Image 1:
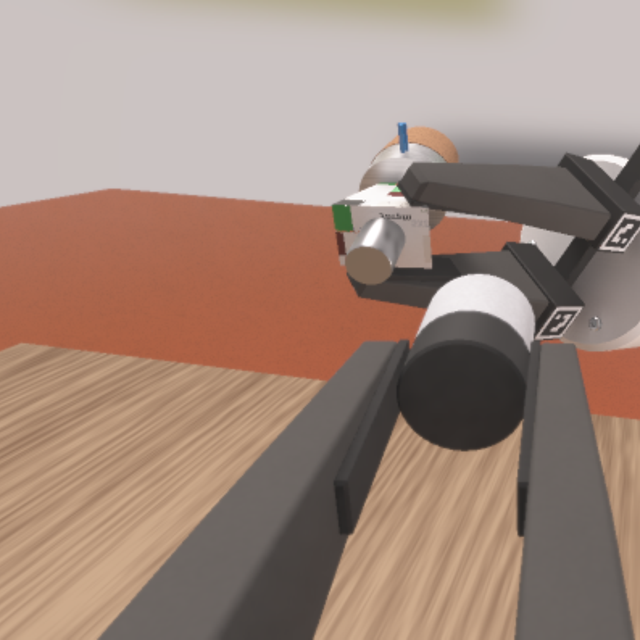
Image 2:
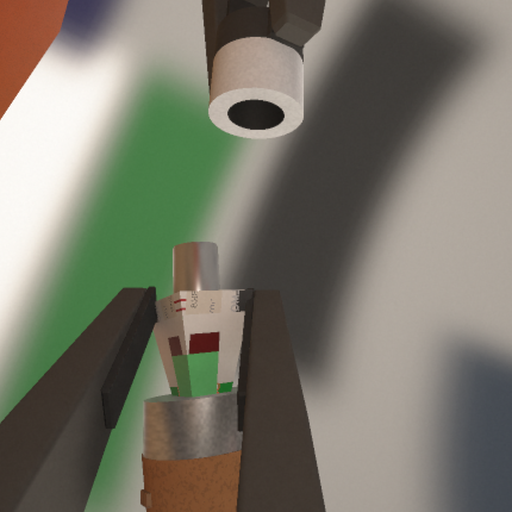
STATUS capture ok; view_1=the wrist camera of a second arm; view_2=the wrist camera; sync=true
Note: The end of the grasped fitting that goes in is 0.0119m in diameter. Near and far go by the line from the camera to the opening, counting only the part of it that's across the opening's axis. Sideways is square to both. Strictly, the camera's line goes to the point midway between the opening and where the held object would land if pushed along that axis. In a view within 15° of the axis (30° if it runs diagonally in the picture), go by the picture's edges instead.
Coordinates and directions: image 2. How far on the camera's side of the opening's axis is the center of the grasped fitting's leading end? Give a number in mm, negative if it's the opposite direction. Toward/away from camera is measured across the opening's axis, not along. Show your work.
Image 2: tip at [195, 246], opening at [256, 115]
Image 1: tip at [368, 265], opening at [480, 323]
Let g be the gap along the axis, d the offset away from image 2's camera, and s the offset to the right in image 2
s ≈ -12.5 mm
In image 2 it looks 35.2 mm out along the axis: 0.85 g + 0.53 d + 0.04 s = 35.2
In image 1 it looks -30.1 mm across the axis (right is positive): -0.98 d + 0.19 s = -30.1
Solving: g = 24.4 mm, d = 28.3 mm
So: -28.3
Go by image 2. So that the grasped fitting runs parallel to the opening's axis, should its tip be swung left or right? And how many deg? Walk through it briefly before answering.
Tip at [195, 246]
50 mm back along its center line: [204, 470]
If it were straight, that would be at [171, 475]
The difference has a component of 31.8 px right
At about 4.61 px/mm, that's 31.8 / 4.61 = 6.9 mm
Its back end leans asin(6.9 / 50) = 8° that way, so its tip points left
So: 8° right
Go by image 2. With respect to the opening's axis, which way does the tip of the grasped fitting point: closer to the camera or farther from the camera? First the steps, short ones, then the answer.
If it were straight, the grasped fitting would be seen about 75° from end-on
It's seen about 78° from end-on
Its back end leans 78 - 75 = 3° farther from the camera, so its tip points closer to the camera
So: Closer
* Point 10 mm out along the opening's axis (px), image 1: [486, 299]
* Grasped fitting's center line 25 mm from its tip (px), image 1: [394, 214]
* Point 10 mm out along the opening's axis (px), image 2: [254, 153]
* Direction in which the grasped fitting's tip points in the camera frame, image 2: [-0.10, -0.92, 0.39]
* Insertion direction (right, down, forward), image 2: [0.04, -0.89, 0.45]
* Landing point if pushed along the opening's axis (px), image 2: [203, 163]
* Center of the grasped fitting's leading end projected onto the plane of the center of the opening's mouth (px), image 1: [331, 318]
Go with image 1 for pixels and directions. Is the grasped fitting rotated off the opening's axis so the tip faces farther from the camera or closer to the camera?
Farther
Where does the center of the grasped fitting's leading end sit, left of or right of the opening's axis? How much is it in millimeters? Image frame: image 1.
28.2 mm left
